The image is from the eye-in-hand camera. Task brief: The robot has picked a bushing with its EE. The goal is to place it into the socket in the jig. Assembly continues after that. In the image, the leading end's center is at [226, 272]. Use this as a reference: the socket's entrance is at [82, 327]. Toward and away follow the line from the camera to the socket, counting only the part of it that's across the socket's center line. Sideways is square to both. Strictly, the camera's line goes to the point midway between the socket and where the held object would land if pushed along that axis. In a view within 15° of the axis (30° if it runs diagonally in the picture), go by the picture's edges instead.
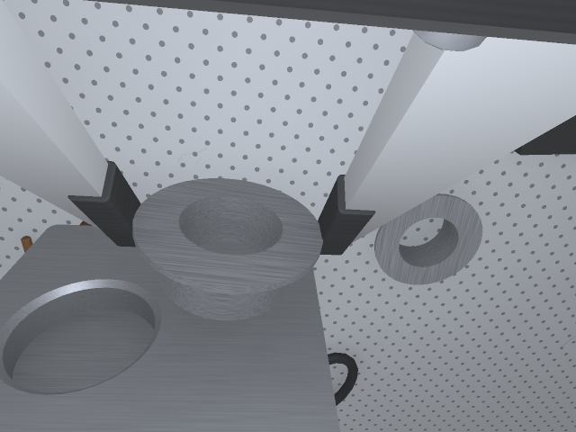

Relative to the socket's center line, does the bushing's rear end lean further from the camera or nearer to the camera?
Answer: nearer

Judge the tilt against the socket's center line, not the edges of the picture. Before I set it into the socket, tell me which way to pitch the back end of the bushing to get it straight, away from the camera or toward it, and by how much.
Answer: Away from the camera by 4°

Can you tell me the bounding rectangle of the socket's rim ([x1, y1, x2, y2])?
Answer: [1, 283, 154, 387]

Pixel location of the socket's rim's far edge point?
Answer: [87, 284]

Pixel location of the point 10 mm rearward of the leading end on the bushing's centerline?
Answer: [229, 246]

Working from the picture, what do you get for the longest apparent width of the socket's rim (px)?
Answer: 160 px

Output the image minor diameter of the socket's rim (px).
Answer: 94 px

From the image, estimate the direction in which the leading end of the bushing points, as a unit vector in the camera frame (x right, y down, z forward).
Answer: [-0.17, 0.83, 0.53]

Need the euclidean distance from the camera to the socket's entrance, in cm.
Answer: 13.3 cm

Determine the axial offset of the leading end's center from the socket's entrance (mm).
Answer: 14.3 mm

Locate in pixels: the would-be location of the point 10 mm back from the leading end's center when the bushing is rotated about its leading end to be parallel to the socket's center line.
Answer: [226, 244]

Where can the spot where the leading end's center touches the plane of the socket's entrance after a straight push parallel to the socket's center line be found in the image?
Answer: [226, 307]

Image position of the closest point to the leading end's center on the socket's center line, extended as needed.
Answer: [73, 289]
